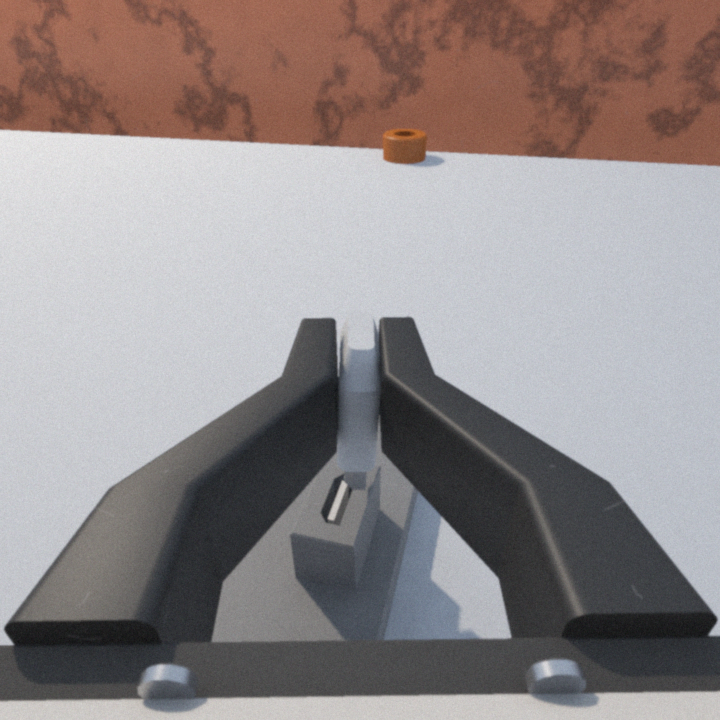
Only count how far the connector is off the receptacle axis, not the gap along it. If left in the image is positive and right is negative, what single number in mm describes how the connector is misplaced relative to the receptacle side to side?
-3.9 mm

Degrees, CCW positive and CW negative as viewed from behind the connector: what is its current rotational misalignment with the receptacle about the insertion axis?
15°

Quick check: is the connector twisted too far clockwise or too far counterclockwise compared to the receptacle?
counterclockwise

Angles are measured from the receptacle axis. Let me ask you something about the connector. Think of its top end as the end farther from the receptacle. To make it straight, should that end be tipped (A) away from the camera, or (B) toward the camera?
A

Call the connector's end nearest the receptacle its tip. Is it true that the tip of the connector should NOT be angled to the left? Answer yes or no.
yes

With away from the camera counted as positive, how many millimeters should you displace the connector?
-3.4 mm

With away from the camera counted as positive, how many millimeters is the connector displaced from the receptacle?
3.4 mm
